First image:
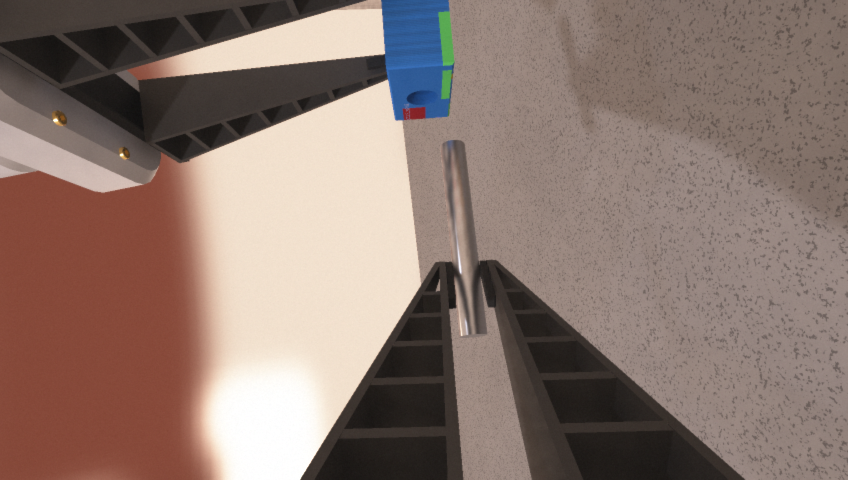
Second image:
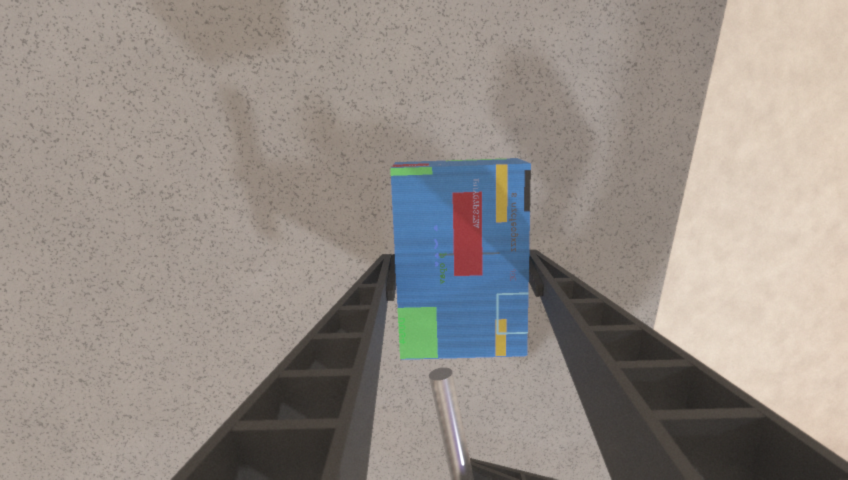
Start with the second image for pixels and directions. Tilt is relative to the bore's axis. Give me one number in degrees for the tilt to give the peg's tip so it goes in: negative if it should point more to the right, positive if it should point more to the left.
-9°
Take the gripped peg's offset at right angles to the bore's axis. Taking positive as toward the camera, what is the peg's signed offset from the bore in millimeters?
-9.8 mm
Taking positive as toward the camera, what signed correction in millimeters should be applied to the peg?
+9.8 mm
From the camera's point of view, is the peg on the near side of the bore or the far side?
The far side.
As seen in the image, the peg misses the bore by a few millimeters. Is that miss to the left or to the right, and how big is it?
To the left, 6.3 mm
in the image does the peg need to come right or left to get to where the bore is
right
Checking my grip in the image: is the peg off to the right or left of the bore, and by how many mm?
Left, 6.3 mm
